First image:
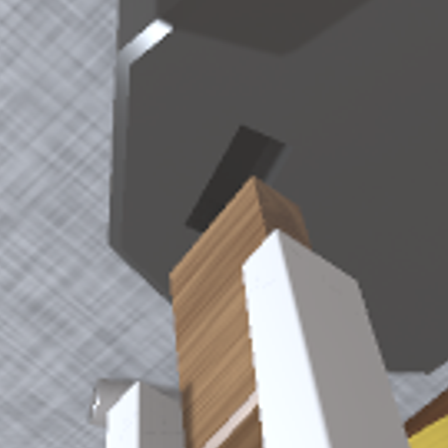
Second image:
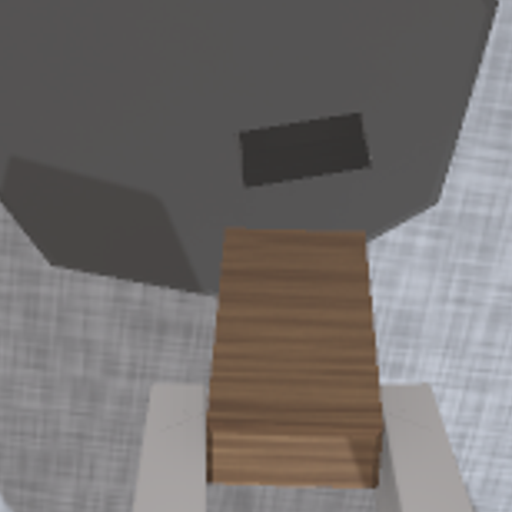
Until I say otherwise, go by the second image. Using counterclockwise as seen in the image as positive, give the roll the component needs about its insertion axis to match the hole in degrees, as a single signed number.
11

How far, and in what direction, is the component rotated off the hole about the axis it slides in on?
11 degrees clockwise

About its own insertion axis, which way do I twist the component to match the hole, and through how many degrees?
Counterclockwise, through 11 degrees.

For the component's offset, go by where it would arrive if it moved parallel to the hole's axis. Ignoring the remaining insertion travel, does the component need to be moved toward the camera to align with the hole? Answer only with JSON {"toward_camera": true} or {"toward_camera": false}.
{"toward_camera": true}

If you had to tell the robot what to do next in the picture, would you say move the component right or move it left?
I'd say move it right.

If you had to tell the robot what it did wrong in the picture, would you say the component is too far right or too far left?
I'd say it's too far left.

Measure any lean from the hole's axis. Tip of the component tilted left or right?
Right
